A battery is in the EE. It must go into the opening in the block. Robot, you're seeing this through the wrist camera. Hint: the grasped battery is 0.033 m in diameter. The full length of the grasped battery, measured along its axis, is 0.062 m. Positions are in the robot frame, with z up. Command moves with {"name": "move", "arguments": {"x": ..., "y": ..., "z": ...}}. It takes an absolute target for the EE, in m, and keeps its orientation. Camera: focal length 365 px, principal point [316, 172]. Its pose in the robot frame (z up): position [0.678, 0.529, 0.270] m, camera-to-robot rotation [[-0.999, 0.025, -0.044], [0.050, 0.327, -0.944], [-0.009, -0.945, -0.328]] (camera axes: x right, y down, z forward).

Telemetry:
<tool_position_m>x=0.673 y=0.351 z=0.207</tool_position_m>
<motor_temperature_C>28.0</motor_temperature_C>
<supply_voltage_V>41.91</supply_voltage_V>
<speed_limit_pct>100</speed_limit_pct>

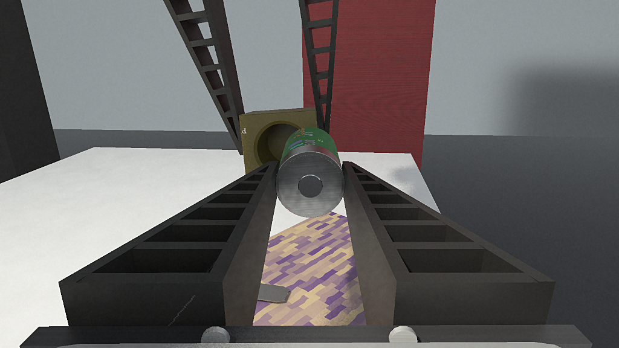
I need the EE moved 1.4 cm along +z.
{"name": "move", "arguments": {"x": 0.673, "y": 0.351, "z": 0.221}}
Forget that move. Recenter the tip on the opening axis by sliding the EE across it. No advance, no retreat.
{"name": "move", "arguments": {"x": 0.692, "y": 0.349, "z": 0.208}}
